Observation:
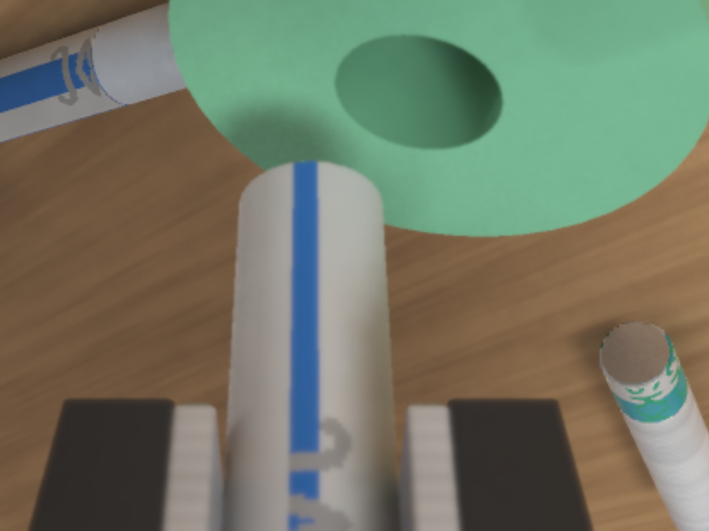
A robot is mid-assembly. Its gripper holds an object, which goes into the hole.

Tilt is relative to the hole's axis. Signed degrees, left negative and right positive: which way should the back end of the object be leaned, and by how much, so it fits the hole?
-11°
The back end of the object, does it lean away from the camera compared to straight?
No
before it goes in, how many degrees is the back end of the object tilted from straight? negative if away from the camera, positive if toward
+3°
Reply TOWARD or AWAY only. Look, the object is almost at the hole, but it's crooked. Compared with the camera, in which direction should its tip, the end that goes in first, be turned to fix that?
TOWARD
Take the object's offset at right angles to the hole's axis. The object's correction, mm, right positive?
6.1 mm
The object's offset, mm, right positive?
-6.1 mm
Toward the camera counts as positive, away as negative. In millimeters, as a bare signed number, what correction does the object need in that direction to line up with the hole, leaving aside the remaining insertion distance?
3.2
